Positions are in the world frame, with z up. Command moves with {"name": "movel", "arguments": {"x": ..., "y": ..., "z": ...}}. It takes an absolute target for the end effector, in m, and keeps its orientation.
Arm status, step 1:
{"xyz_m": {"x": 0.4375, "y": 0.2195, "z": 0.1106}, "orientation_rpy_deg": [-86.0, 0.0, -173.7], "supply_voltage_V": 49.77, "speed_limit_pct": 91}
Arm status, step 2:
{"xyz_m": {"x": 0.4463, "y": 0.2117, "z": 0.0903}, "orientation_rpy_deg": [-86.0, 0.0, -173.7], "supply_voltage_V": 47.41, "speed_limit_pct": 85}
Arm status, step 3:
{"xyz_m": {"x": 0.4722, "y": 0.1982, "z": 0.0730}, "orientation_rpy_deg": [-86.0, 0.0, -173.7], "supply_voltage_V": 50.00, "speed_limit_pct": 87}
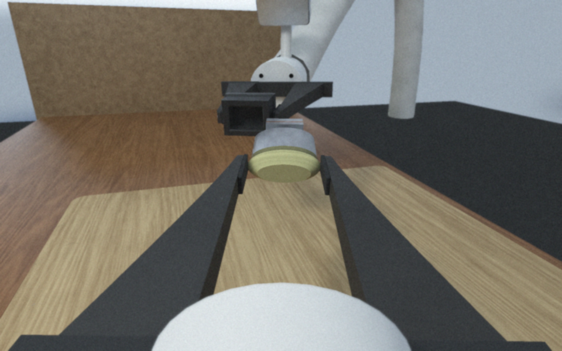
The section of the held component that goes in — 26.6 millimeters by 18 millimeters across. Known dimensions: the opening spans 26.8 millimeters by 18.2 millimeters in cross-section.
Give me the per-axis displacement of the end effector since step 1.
{"x": 0.0347, "y": -0.0213, "z": -0.0376}
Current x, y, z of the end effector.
{"x": 0.4722, "y": 0.1982, "z": 0.0730}
